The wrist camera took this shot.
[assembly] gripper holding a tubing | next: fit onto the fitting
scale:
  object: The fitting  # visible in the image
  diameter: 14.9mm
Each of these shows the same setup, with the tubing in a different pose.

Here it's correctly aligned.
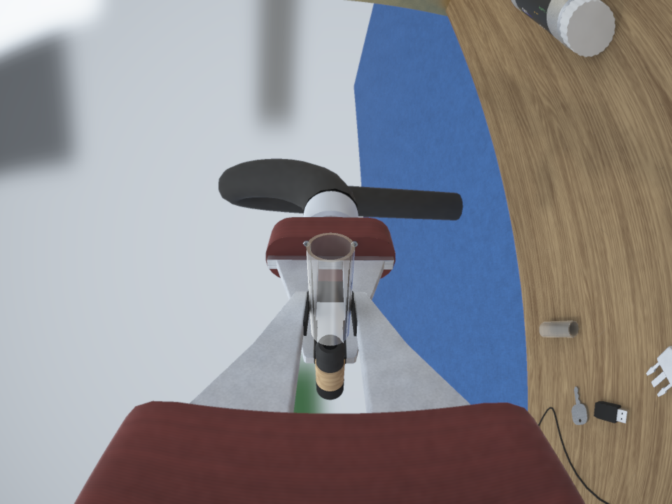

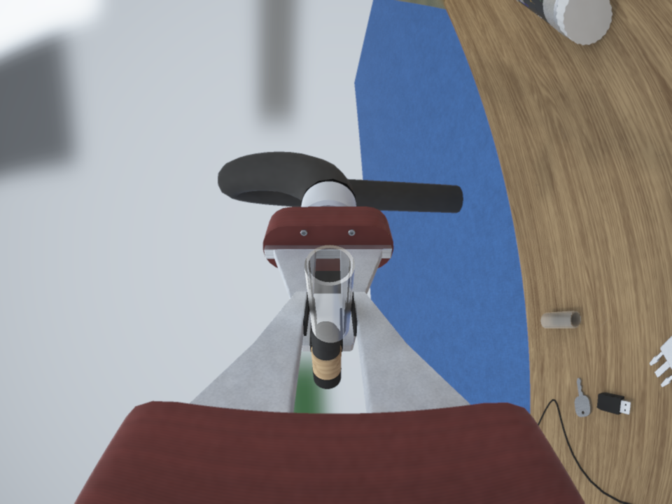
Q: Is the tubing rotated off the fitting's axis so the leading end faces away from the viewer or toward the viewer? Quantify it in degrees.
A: Away, 13°

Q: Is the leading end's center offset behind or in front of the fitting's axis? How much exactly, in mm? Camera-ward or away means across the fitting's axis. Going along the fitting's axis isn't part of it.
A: Behind, 0.2 mm

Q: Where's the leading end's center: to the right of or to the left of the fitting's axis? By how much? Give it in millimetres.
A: Right, 2.4 mm
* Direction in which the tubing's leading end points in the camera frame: [-0.01, 0.63, 0.78]

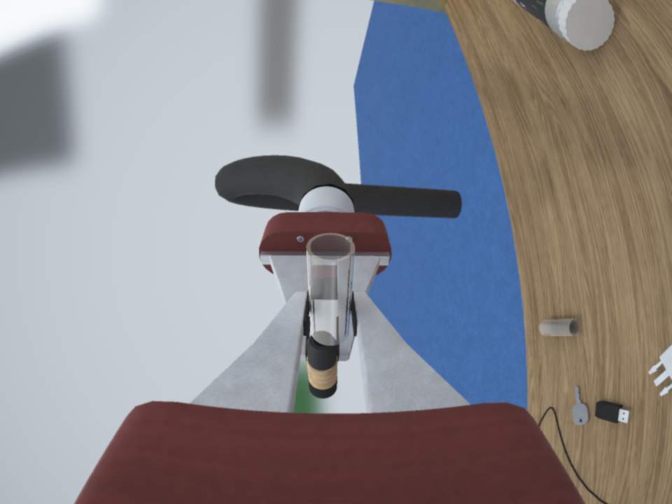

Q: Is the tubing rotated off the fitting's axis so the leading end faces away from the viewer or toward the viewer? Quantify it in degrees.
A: 0°

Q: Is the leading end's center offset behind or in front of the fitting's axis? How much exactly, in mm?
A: Behind, 1.9 mm

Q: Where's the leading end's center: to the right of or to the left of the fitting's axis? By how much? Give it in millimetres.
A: Right, 4.1 mm
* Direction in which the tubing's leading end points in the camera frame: [-0.02, 0.79, 0.61]
